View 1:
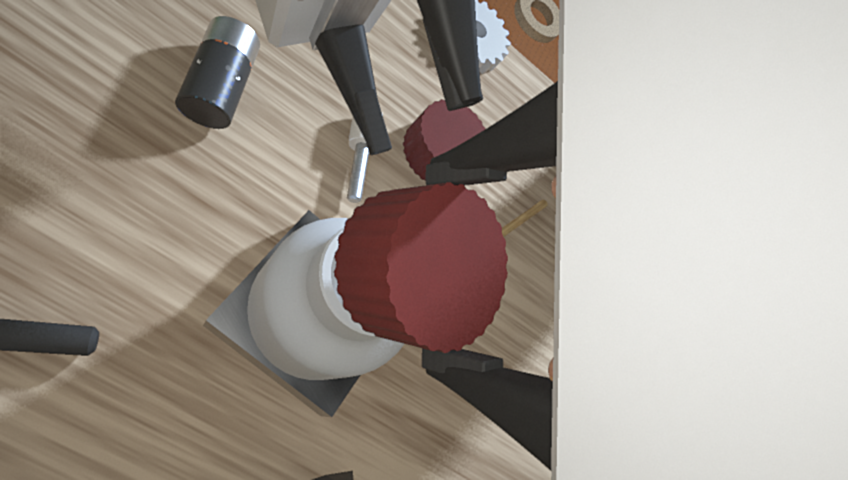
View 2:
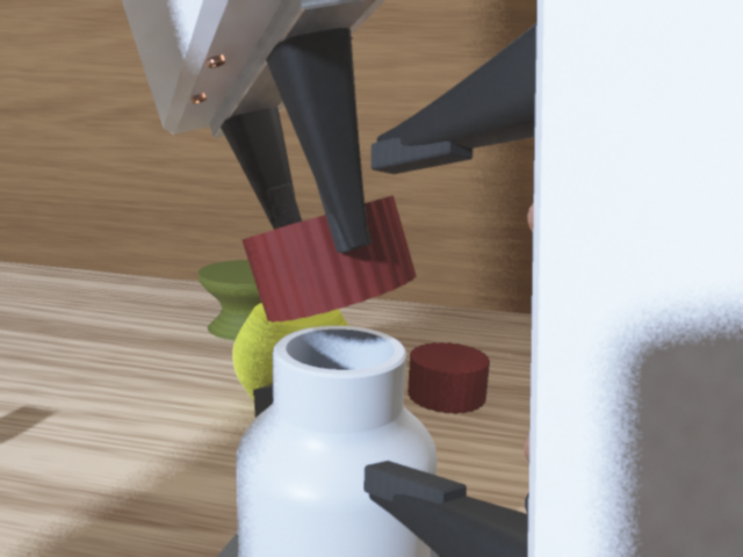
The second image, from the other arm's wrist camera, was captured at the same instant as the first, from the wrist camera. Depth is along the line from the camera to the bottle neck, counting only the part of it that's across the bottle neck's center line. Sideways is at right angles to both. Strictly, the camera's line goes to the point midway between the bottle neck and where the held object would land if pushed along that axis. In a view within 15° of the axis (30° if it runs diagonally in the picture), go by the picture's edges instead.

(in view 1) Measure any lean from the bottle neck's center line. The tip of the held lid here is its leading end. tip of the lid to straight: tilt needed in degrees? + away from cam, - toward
+5.7°
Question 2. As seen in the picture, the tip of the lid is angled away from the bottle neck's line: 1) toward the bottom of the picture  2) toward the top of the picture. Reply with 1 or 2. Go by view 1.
2
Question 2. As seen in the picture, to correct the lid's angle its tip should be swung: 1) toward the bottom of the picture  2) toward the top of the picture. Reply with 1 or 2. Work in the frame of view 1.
1
